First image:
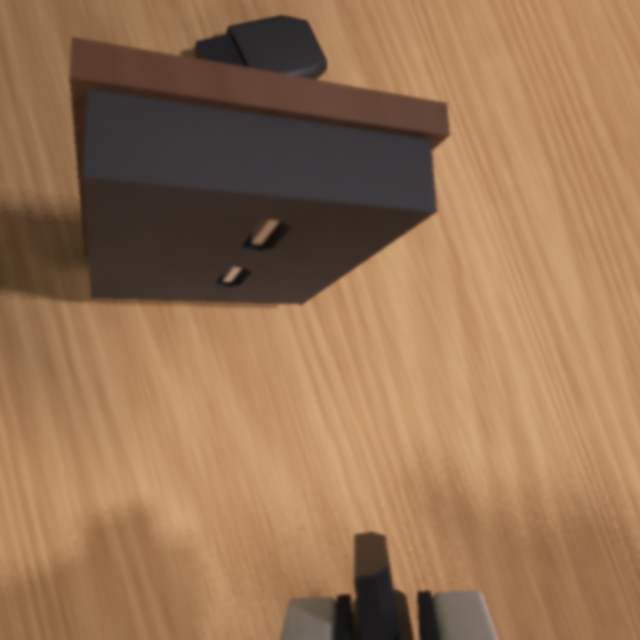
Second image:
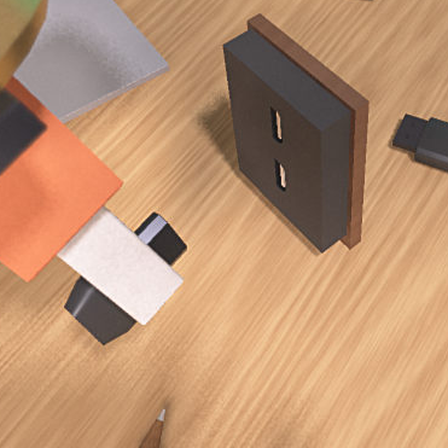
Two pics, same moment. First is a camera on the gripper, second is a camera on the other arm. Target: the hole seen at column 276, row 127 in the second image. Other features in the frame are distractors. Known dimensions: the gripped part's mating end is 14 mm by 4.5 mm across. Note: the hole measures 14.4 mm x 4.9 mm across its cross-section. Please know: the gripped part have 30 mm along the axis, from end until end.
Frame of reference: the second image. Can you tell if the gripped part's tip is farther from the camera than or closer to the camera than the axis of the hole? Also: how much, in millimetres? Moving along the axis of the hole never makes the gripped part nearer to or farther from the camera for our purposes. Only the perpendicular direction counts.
Closer, 10.3 mm
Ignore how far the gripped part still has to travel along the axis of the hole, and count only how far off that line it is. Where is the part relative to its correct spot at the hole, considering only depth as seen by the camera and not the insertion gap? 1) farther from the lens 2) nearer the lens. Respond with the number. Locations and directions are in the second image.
2
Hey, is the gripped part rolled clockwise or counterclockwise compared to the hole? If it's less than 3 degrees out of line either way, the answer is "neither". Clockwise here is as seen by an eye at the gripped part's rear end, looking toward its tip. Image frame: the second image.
Counterclockwise
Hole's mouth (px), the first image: (265, 237)
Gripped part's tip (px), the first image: (370, 551)
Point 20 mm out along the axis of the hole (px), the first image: (267, 376)
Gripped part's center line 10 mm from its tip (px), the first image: (382, 629)
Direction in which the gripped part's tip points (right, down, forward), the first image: [-0.15, -0.99, 0.03]
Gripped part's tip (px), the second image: (173, 231)
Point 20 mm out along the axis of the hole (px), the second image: (220, 164)
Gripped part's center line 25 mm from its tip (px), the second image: (98, 310)
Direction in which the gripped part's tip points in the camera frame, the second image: [0.63, -0.66, 0.42]
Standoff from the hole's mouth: 42.9 mm
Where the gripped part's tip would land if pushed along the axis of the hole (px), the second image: (303, 141)
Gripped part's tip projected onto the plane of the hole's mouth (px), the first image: (354, 233)
